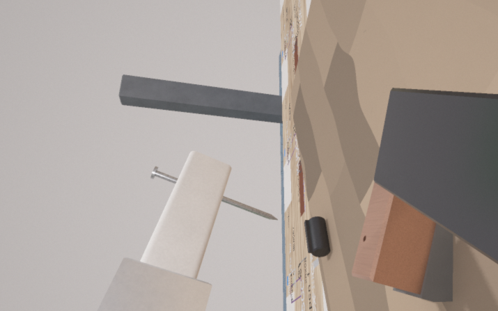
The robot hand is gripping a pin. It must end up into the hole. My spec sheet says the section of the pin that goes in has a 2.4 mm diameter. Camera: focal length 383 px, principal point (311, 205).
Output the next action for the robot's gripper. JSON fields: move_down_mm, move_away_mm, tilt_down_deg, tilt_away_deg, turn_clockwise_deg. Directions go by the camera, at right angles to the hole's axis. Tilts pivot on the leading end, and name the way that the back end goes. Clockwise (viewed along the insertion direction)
{"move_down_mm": -3.0, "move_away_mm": 2.1, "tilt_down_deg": 4, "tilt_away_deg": 4, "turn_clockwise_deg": 0}
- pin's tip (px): (277, 219)
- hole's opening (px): (364, 238)
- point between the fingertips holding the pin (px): (202, 182)
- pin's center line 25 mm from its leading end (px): (222, 198)
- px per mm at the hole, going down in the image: 2.1
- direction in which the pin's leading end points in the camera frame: [0.89, 0.36, 0.29]
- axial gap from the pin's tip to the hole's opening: 4.20 cm
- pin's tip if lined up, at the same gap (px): (279, 212)
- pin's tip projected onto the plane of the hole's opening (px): (364, 245)
